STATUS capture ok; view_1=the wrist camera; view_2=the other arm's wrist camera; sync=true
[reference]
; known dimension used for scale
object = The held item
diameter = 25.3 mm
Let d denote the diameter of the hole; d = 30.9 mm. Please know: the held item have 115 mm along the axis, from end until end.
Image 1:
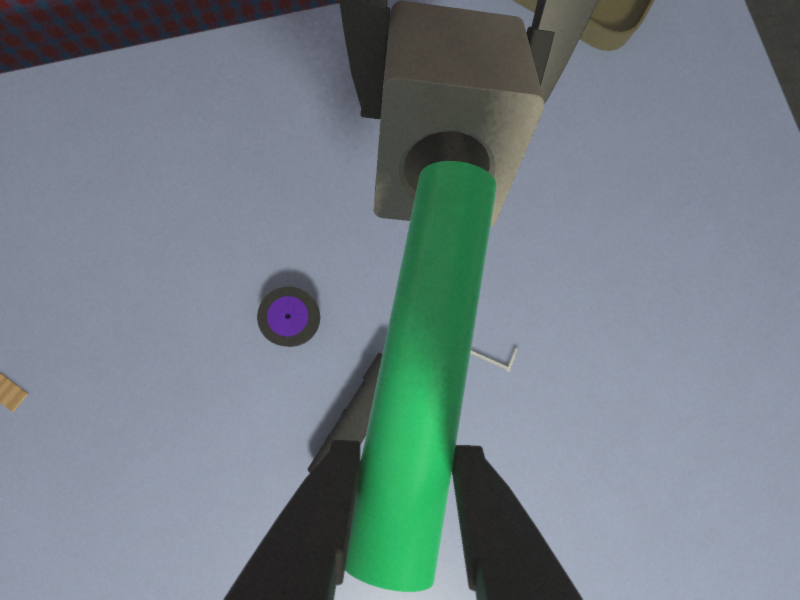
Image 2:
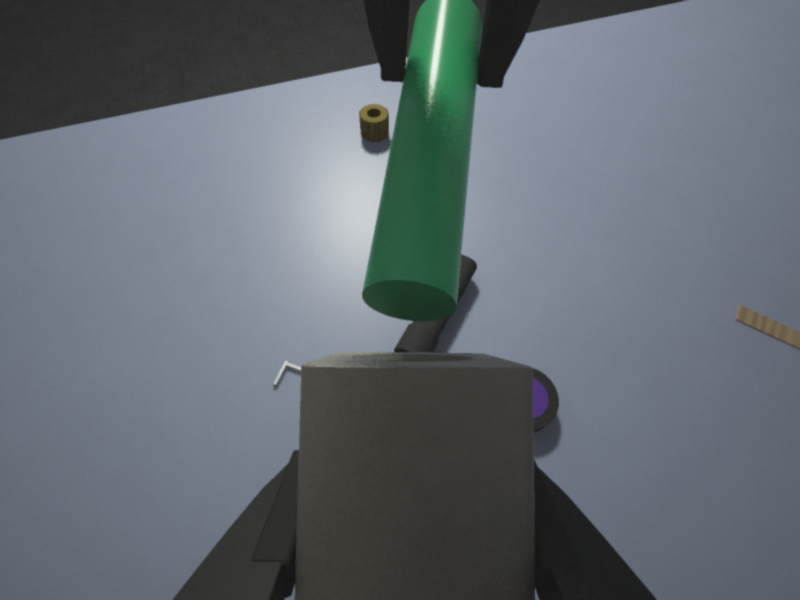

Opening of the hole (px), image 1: (446, 172)
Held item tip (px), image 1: (457, 183)
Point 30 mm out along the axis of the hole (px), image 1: (448, 234)
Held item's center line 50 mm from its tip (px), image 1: (430, 332)
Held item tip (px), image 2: (408, 302)
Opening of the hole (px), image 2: (413, 357)
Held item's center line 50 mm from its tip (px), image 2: (429, 158)
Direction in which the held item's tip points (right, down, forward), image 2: [-0.14, 0.90, -0.42]
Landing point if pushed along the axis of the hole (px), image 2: (408, 358)
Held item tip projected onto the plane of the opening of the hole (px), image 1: (455, 153)
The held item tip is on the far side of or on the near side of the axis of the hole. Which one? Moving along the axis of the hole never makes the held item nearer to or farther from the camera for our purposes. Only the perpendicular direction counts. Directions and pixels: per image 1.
Near side
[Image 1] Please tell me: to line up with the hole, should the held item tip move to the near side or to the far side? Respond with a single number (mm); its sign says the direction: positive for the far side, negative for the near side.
8
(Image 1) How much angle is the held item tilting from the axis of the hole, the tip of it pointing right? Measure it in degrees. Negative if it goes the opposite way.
12
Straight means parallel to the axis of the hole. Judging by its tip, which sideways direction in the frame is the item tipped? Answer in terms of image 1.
Right
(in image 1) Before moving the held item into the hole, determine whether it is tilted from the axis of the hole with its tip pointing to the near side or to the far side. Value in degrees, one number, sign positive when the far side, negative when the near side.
-19
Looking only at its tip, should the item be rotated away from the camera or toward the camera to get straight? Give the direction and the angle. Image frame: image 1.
Away from the camera, 19°
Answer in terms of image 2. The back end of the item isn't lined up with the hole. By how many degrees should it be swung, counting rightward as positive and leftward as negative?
-7°
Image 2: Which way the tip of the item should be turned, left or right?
It should be turned to the right.
